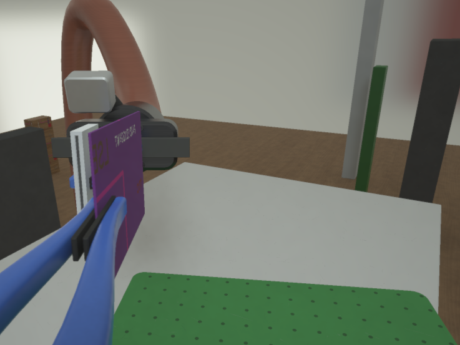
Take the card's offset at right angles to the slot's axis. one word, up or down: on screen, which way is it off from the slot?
up
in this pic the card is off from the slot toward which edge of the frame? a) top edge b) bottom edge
a
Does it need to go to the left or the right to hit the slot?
left
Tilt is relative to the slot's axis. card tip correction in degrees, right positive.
-2
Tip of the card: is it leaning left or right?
Right.
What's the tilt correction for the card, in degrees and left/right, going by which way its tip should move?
2° left
